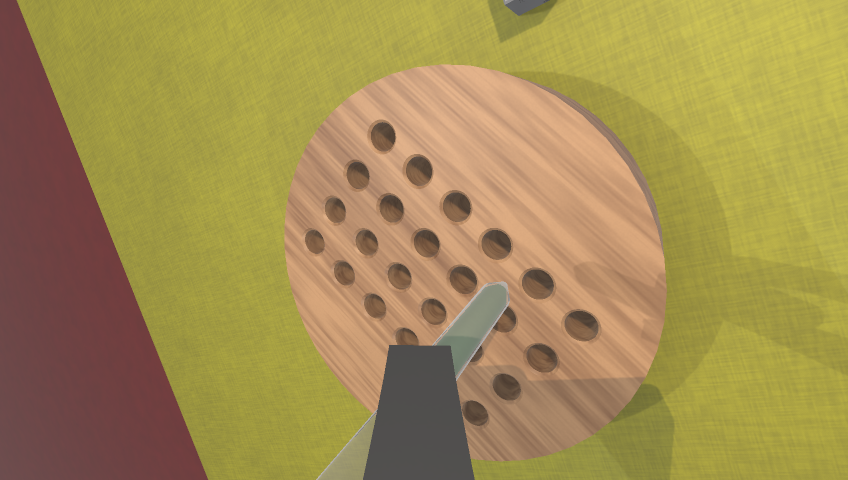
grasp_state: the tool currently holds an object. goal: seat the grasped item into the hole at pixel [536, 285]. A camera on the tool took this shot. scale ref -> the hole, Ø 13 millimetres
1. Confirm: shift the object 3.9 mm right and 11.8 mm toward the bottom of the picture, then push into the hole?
No. Swing the object's rear end 6° toward the top of the picture, pivoting on its tip. Then make that move, and guide it straight in.
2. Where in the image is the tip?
[503, 285]
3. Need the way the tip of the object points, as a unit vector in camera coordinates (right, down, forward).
[0.47, -0.31, 0.83]
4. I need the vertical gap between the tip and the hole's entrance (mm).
34.8 mm
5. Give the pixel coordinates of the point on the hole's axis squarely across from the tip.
[513, 319]
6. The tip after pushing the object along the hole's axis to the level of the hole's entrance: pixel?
[529, 256]
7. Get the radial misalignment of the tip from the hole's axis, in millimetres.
12.4 mm
